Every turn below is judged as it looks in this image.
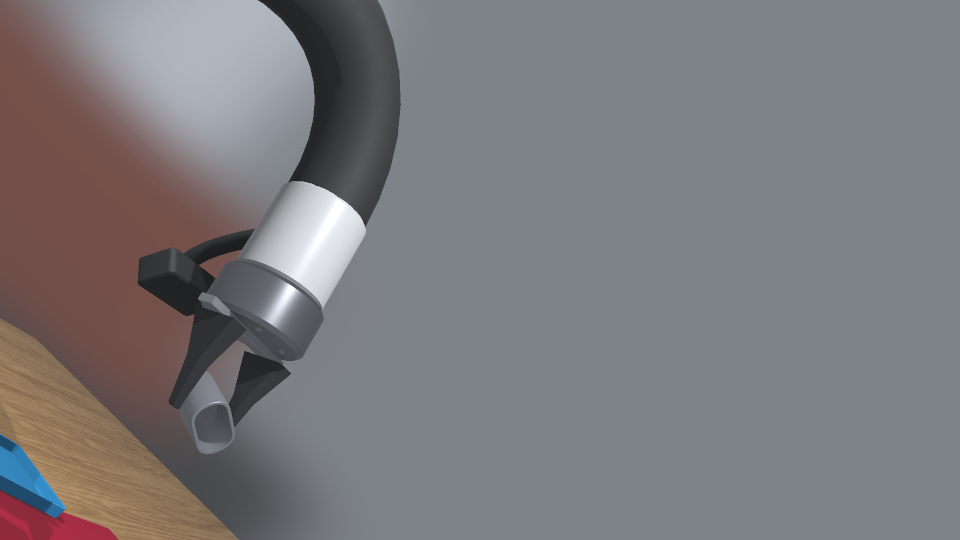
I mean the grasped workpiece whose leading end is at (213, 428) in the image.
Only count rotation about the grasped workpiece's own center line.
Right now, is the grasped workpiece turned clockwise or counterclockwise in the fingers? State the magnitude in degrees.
Clockwise, 24°

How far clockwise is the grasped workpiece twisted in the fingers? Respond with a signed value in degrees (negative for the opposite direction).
24

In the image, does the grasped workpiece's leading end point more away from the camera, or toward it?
Toward
